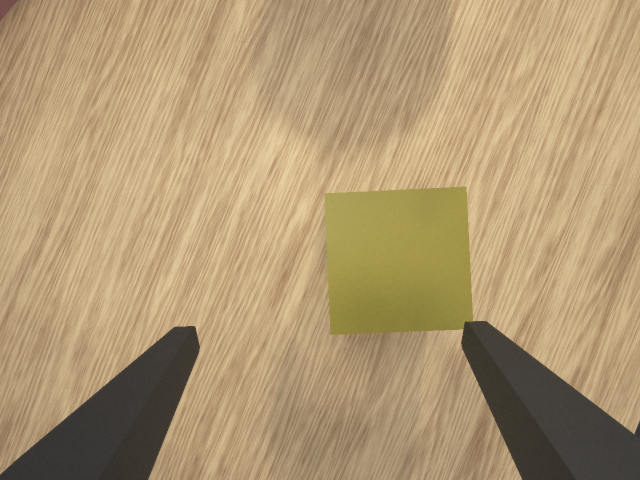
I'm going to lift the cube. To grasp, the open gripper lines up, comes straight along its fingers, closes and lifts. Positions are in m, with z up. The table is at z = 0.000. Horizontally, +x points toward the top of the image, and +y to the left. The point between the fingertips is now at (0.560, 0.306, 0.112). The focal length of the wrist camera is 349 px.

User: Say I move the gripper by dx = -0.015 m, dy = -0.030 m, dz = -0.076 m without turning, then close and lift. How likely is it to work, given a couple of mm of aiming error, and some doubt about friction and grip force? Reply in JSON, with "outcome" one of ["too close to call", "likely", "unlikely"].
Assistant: {"outcome": "too close to call"}
